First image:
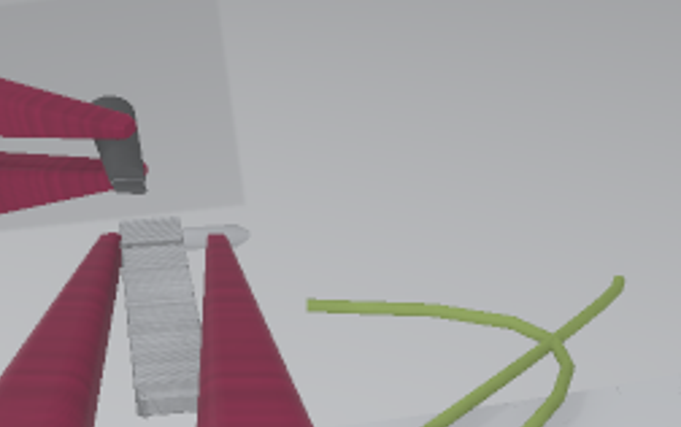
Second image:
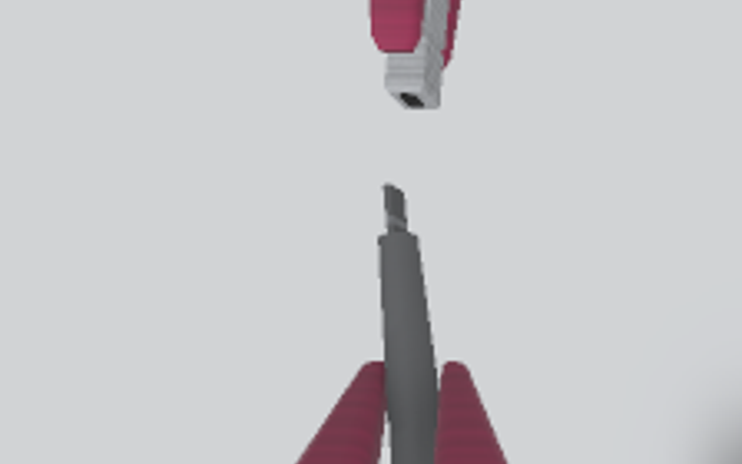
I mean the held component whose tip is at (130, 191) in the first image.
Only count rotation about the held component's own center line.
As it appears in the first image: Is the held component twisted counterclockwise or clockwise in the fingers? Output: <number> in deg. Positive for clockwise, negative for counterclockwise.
17

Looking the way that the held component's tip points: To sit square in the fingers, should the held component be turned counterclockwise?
No

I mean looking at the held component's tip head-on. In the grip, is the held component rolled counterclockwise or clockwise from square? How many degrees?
17 deg clockwise
